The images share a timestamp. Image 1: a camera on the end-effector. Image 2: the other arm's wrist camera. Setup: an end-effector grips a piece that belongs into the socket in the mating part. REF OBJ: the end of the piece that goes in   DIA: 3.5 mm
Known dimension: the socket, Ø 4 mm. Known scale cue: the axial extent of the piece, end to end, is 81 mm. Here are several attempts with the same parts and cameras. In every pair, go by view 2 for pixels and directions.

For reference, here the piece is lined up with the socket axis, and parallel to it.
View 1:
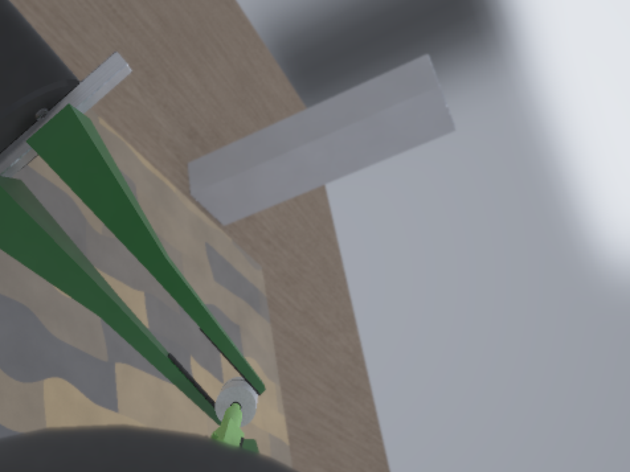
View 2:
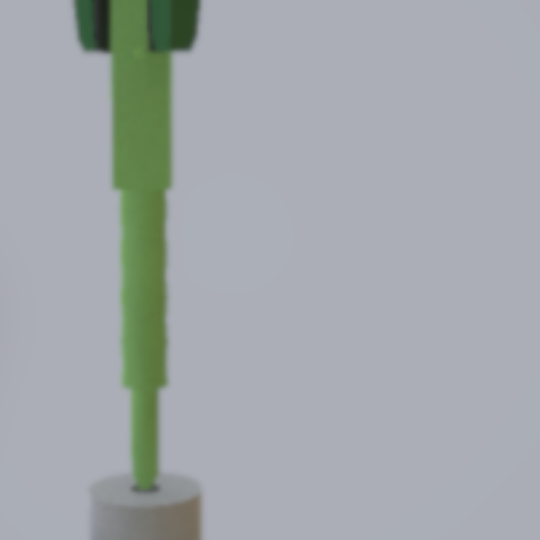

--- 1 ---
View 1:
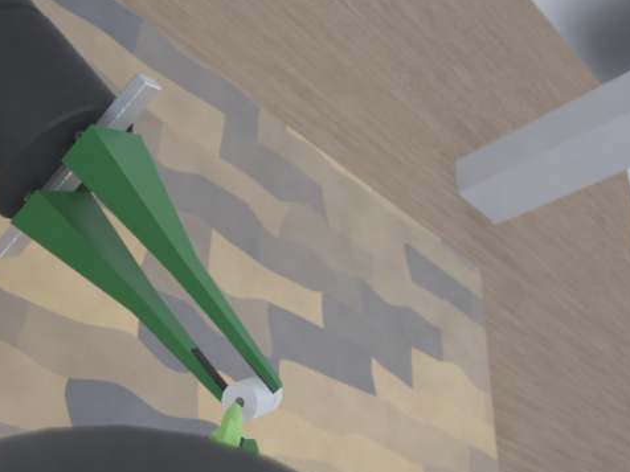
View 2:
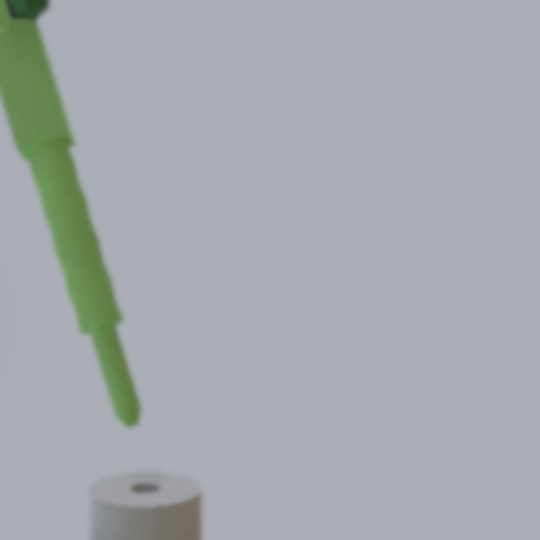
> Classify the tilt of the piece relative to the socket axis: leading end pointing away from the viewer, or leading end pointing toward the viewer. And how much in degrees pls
Toward, 18 degrees

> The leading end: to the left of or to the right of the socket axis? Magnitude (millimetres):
Left, 1.6 mm

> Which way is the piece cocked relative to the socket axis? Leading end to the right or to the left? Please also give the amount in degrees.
Right, 17 degrees

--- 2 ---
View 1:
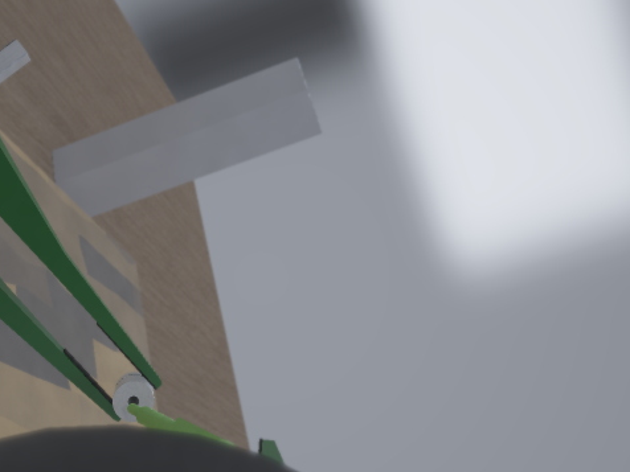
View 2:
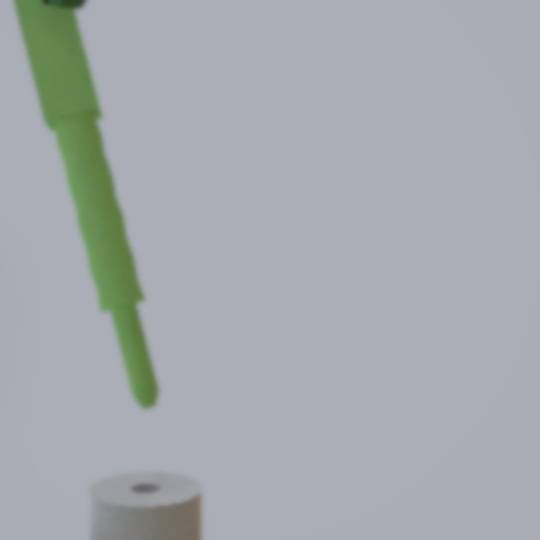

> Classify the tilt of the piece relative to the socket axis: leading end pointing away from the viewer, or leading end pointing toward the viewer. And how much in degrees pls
Toward, 15 degrees

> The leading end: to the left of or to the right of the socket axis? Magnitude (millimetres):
Right, 0.6 mm

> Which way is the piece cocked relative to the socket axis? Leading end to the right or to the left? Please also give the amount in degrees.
Right, 14 degrees

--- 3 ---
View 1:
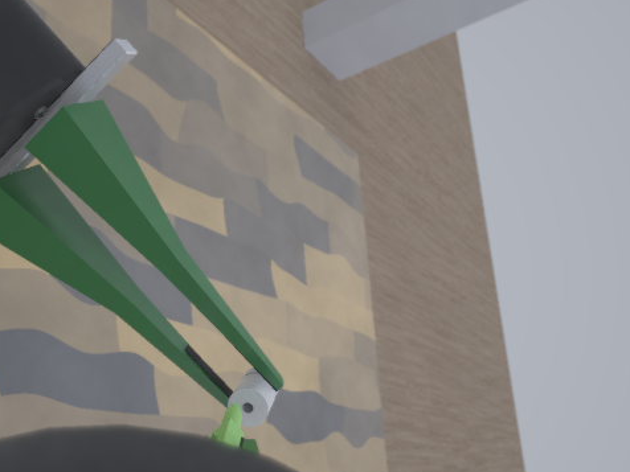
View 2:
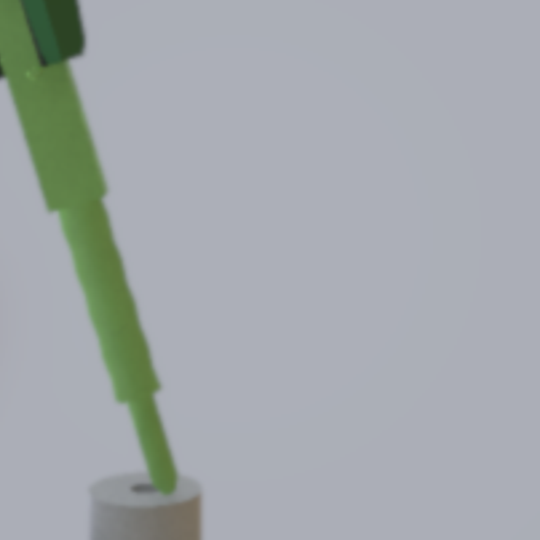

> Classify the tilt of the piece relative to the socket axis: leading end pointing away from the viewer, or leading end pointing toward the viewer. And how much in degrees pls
Away, 2 degrees

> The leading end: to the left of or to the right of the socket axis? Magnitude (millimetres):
Right, 3.0 mm

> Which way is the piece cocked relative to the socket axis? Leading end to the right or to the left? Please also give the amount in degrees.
Right, 16 degrees

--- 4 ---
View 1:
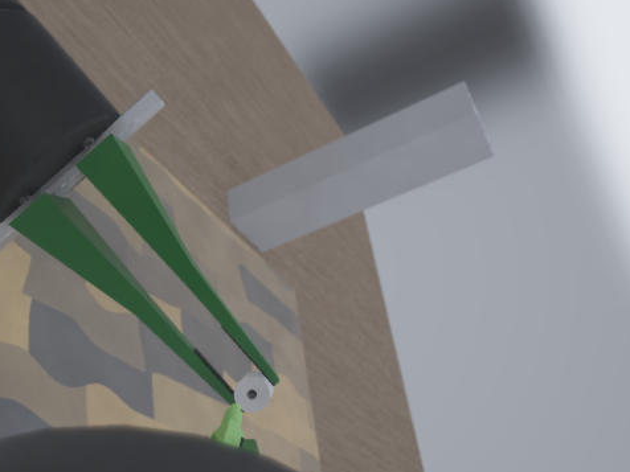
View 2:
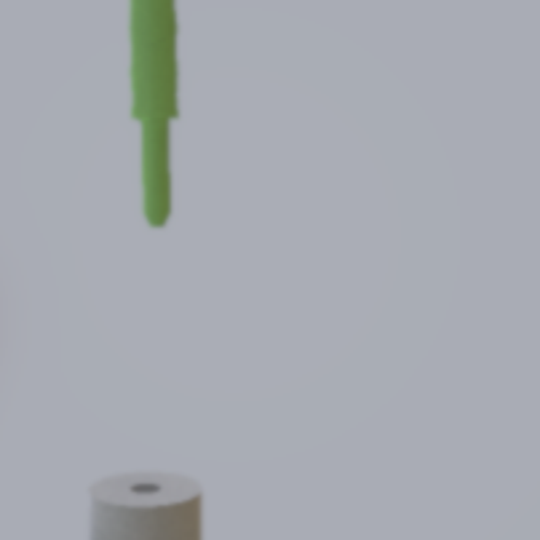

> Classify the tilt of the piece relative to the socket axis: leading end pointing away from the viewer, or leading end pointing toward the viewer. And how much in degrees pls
Toward, 4 degrees

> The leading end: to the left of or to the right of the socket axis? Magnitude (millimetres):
Right, 1.7 mm

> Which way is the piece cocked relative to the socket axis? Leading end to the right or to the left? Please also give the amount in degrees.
Right, 1 degree
